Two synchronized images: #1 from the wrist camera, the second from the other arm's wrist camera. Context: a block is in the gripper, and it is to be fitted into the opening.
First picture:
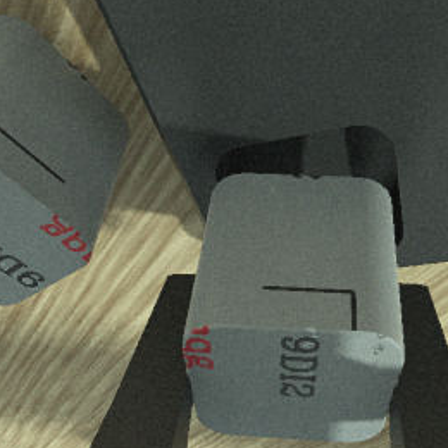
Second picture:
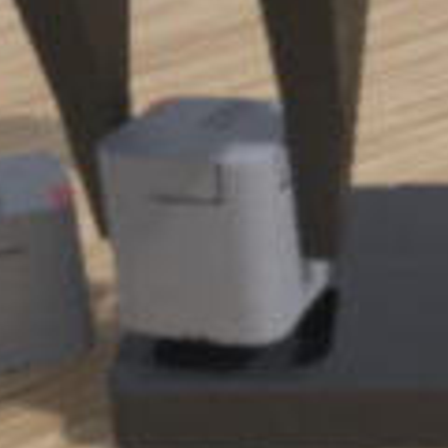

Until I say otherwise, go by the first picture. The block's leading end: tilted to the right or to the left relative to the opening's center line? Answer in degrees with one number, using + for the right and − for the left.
0
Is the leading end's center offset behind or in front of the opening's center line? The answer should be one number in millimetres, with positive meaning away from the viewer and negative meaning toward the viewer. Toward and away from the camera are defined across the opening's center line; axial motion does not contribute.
+3
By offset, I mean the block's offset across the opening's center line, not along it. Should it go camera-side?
Yes.
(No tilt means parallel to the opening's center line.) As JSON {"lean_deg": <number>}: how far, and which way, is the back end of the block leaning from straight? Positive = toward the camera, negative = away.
{"lean_deg": 2}
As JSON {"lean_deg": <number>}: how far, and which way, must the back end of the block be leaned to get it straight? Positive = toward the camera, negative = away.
{"lean_deg": -2}
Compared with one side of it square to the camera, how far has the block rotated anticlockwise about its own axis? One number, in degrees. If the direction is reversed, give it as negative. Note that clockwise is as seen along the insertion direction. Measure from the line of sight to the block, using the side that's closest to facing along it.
0
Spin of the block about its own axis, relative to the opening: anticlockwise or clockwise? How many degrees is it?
14 deg clockwise
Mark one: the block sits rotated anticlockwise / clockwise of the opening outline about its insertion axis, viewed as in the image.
clockwise
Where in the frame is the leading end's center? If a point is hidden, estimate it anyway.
(298, 242)
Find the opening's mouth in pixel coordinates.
(313, 207)
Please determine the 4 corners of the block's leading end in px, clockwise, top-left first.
(208, 170), (397, 177), (371, 301), (221, 294)
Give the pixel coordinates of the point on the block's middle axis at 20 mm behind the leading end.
(293, 330)
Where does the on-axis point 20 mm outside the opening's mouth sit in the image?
(310, 293)
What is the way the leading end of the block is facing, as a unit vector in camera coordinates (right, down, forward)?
[0.08, -0.79, 0.60]
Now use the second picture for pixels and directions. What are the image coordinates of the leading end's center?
(225, 300)
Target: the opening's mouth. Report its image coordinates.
(248, 323)
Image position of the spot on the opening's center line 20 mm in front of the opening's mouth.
(237, 218)
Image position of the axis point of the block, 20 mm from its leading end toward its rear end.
(215, 191)
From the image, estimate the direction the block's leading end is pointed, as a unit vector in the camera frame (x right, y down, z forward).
[0.07, 0.92, 0.39]
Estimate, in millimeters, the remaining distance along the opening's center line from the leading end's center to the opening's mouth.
6 mm
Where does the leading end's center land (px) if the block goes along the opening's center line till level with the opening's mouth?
(229, 330)
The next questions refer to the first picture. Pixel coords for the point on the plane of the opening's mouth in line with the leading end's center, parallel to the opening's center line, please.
(299, 219)
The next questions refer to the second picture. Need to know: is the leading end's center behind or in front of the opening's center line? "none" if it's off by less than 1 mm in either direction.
In front
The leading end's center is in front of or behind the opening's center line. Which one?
In front
